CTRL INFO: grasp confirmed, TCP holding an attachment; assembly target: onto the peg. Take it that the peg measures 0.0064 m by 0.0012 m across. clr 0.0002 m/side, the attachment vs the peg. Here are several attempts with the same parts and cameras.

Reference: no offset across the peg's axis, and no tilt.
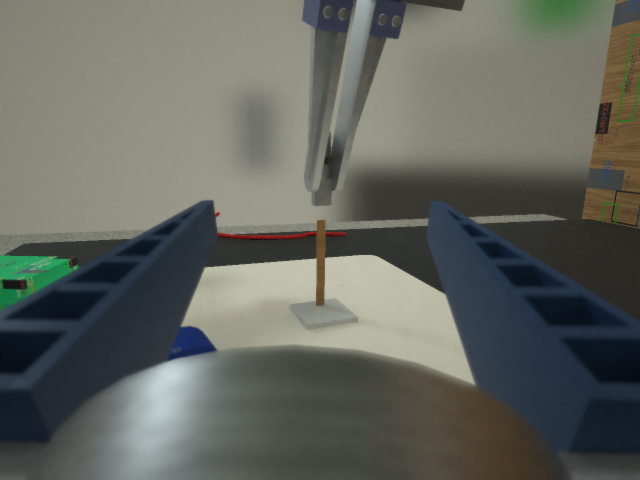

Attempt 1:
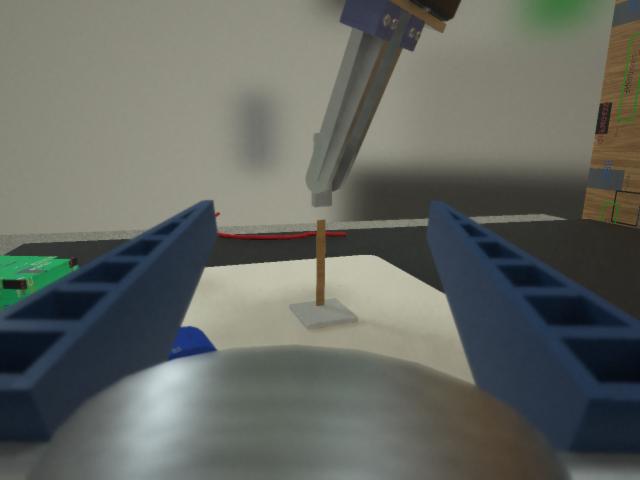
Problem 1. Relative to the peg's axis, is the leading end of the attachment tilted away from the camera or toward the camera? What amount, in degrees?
0°
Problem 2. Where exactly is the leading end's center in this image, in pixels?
(321, 206)
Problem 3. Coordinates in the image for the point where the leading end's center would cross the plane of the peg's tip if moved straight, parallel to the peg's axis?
(321, 219)

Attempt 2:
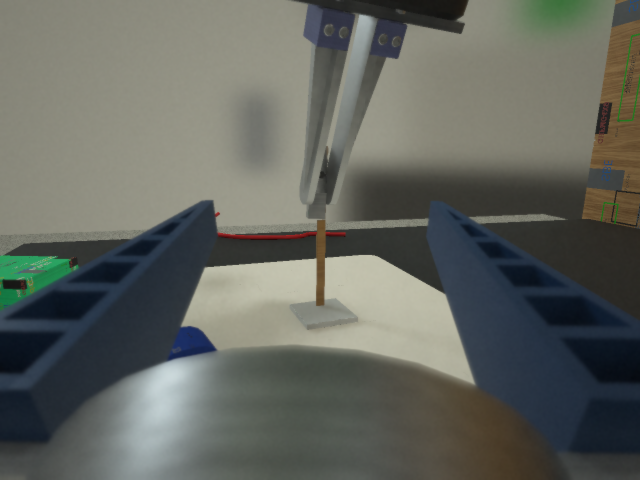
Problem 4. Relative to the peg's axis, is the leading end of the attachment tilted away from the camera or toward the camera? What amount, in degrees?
Toward, 1°
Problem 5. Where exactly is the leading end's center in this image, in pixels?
(315, 218)
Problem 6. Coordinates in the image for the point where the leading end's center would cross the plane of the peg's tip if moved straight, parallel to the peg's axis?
(315, 220)

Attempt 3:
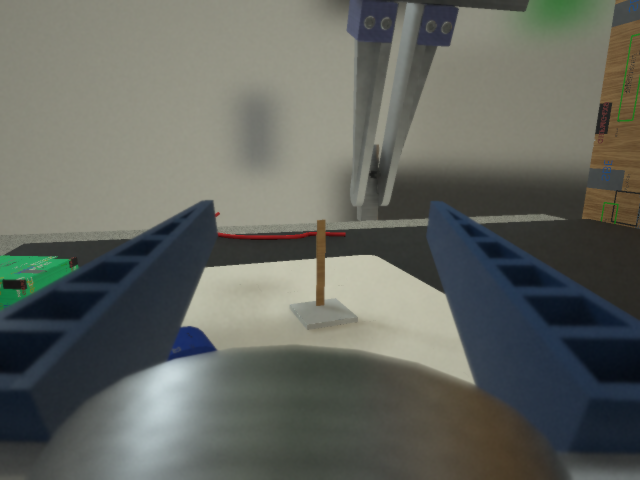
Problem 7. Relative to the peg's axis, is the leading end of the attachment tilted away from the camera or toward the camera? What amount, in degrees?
0°
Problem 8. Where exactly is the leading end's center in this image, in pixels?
(367, 220)
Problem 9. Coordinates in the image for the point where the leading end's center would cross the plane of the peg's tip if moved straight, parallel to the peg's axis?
(367, 223)

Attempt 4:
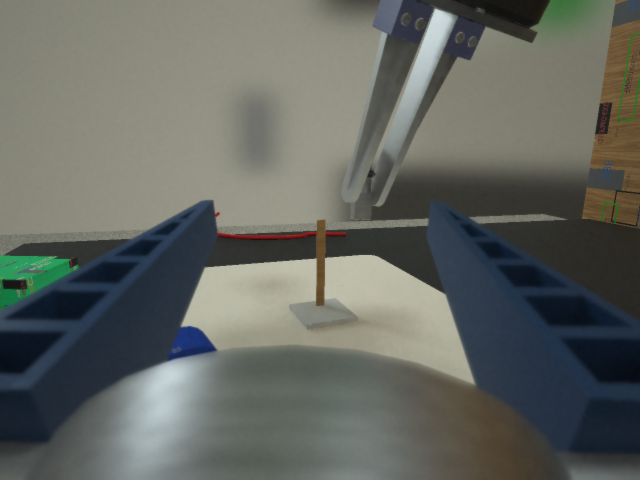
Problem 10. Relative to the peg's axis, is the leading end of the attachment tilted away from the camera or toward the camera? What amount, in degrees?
0°
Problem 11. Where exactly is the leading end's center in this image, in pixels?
(360, 218)
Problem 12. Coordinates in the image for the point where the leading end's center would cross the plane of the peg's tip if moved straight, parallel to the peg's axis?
(360, 223)

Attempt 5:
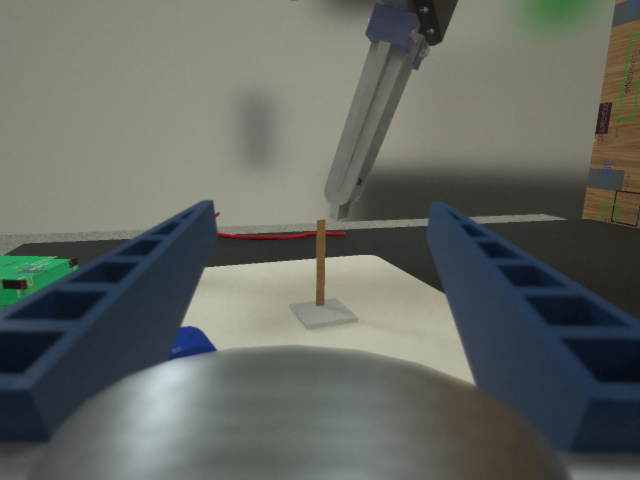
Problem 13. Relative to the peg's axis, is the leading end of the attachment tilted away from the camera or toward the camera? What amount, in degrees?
Away, 13°
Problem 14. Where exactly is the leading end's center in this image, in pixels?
(338, 217)
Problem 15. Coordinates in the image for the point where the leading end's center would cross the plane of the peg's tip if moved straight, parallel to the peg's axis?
(338, 219)

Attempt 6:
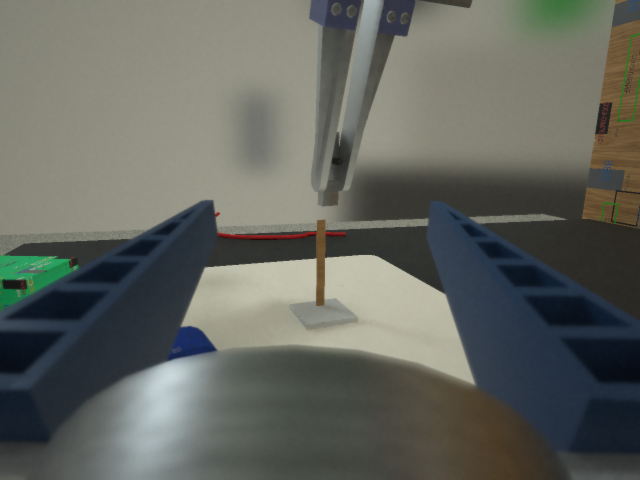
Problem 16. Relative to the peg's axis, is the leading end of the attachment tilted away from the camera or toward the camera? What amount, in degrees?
Away, 2°
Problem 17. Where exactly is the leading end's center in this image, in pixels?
(327, 205)
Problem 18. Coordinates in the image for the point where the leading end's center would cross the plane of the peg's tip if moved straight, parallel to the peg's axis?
(327, 220)

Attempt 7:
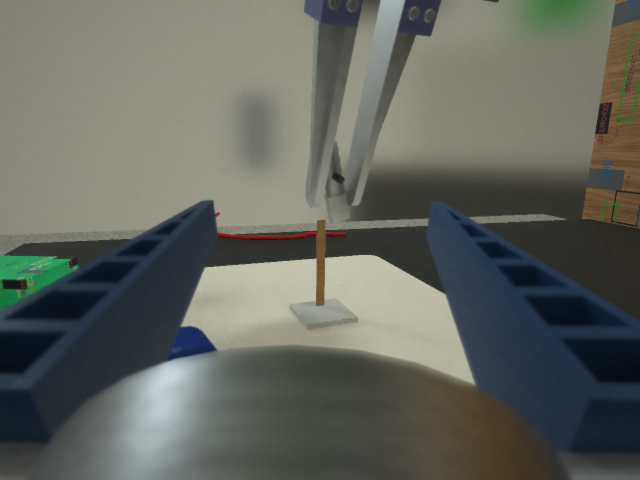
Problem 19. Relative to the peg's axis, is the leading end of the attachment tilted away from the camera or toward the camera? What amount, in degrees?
Away, 17°
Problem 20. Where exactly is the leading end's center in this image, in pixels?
(340, 219)
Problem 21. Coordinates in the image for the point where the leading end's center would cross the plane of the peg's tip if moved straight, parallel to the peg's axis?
(339, 228)
